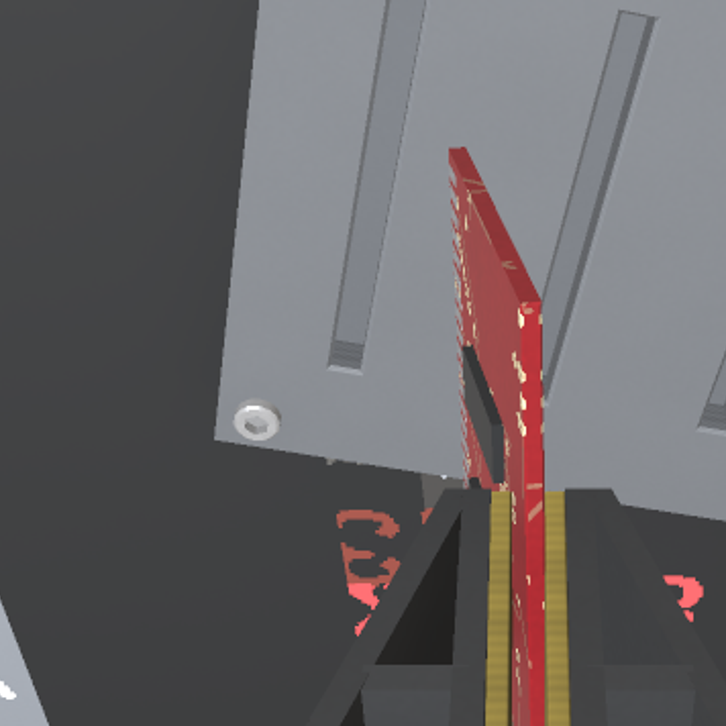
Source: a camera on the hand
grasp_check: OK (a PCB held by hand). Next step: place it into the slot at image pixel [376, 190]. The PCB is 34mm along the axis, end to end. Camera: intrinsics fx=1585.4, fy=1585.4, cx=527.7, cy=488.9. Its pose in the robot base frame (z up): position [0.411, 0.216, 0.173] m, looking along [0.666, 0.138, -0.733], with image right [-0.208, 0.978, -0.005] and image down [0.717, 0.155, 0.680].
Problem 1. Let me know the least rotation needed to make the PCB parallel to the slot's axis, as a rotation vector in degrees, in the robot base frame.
[9, 13, 0]

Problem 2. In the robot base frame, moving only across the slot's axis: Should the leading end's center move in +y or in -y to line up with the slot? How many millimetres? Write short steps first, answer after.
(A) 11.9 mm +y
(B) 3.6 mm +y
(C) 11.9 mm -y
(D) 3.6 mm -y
Move right ≈ -12.2 mm, along [-0.08, 1.00, 0.00]
Move away from the camera ≈ 3.2 mm, along [1.00, 0.08, 0.00]
y: -12.2 × 1.0 + 3.2 × 0.08 = -11.9 mm
Answer: C

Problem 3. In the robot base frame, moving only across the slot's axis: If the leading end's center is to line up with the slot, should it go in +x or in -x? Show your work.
Move right ≈ -12.2 mm, along [-0.08, 1.00, 0.00]
Move away from the camera ≈ 3.2 mm, along [1.00, 0.08, 0.00]
x: -12.2 × -0.08 + 3.2 × 1.0 = 4.2 mm
Answer: +x

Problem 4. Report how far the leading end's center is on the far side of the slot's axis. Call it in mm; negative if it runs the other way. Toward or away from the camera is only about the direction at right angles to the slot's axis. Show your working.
Leading end at (468, 406), slot at (376, 190)
Gap along the axis ≈ 42.4 mm
Pushed straight in, it lands at (479, 178)
Its miss has a component of 23.0 px toward the camera
Scale that way ≈ 7.19 px/mm
Offset = 23.0 / 7.19 = 3.2 mm
Answer: -3.2

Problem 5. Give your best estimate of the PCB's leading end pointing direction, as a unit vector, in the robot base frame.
[0.23, -0.16, -0.96]

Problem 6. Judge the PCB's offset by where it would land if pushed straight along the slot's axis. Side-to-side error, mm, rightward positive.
12.2 mm

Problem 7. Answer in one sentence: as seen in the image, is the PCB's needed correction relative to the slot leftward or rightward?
Its needed correction is leftward.

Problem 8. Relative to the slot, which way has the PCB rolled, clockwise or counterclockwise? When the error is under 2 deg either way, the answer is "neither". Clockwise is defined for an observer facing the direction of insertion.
counterclockwise

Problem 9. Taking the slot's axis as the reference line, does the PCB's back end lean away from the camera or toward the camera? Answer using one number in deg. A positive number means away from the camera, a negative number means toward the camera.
-12

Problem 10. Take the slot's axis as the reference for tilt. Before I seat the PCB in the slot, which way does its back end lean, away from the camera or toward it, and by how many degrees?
Toward the camera, by 12 degrees.

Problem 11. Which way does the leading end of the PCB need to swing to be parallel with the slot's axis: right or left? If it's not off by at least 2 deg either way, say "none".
right

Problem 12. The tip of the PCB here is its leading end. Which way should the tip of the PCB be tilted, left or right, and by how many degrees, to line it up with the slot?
Right, 10 degrees
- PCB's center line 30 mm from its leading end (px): (527, 575)
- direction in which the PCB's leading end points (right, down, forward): [-0.20, -0.52, 0.83]
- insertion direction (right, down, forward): [0.00, -0.68, 0.73]
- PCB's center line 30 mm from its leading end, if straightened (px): (456, 630)
